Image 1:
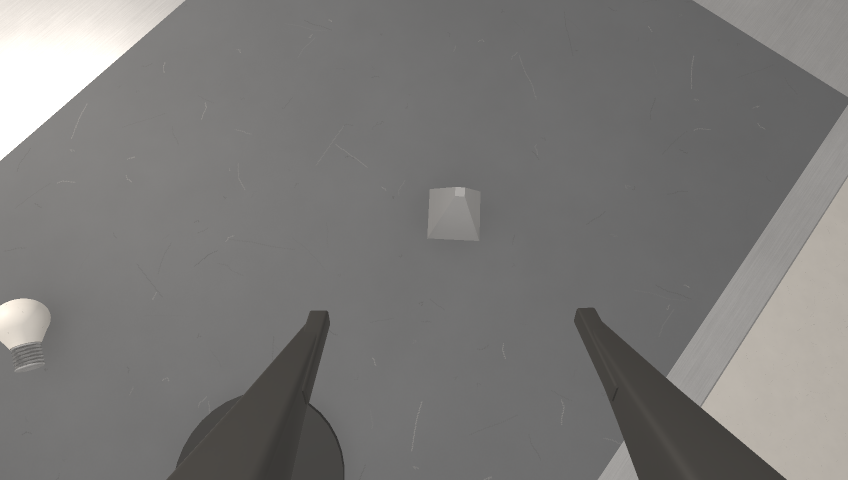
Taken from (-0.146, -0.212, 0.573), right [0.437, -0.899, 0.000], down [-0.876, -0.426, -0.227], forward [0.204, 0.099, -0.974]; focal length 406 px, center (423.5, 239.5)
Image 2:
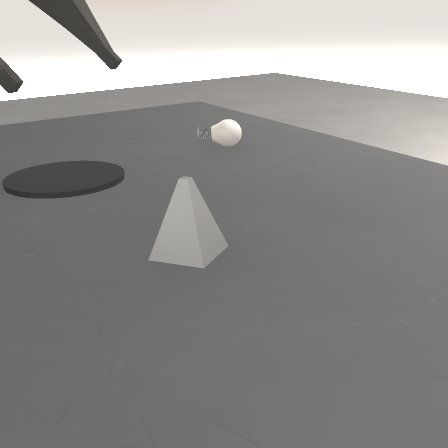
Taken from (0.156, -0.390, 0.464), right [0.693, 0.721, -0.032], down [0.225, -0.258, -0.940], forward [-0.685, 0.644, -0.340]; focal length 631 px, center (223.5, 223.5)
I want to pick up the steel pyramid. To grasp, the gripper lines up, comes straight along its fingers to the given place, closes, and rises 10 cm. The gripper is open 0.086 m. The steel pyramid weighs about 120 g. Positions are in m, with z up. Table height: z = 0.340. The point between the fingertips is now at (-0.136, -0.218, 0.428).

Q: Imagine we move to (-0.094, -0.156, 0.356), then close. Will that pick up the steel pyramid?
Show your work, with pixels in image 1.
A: Open fingertips: (297, 205) and (451, 203)
Their height above the table: 0.016 m
Way in: a finger hits the steel pyramid at (464, 210).
Answer: No

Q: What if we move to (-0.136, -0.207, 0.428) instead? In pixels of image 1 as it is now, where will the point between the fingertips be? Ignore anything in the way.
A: (424, 302)

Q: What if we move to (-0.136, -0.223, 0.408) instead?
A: (460, 323)

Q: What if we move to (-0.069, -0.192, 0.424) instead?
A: (464, 134)

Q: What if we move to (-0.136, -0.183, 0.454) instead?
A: (349, 258)
